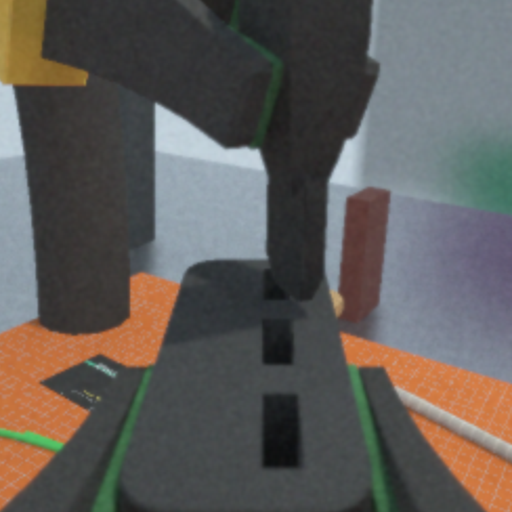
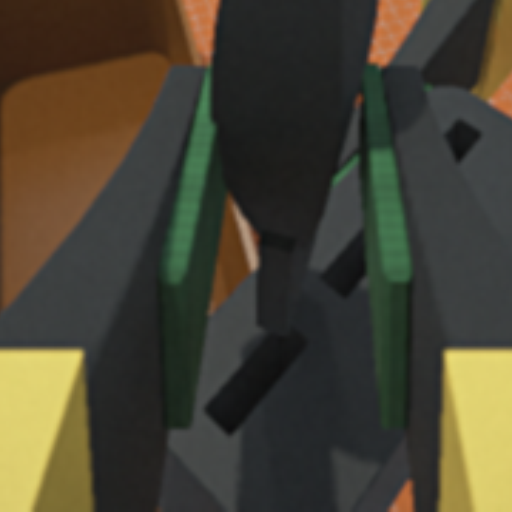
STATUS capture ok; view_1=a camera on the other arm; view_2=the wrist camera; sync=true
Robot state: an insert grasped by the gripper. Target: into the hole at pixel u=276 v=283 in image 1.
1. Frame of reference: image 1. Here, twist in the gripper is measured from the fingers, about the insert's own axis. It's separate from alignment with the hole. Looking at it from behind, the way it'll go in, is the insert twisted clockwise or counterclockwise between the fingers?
clockwise
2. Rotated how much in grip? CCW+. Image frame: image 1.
-15°
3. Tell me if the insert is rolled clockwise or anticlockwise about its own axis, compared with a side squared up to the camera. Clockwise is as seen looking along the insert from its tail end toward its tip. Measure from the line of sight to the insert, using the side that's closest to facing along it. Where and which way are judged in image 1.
Anticlockwise
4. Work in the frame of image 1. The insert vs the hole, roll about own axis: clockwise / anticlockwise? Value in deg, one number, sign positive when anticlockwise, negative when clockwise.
+24
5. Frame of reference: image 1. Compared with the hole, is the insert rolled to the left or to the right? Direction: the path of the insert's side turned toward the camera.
Right
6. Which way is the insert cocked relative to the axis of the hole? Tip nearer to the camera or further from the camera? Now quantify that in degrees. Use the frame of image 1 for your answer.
0 degrees
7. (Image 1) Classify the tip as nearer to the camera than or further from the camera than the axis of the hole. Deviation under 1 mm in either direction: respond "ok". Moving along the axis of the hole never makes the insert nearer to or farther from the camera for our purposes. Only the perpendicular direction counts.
Nearer
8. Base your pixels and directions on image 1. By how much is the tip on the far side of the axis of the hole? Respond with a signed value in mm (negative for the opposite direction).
-8
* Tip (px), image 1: (292, 290)
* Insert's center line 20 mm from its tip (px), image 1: (296, 171)
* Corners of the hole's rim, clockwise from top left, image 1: (263, 268), (287, 268), (290, 300), (262, 300)
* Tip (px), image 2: (286, 299)
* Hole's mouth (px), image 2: (258, 374)
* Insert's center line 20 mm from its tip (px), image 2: (292, 197)
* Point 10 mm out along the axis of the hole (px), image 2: (260, 328)
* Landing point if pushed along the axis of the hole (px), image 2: (286, 309)
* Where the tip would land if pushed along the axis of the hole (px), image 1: (292, 302)
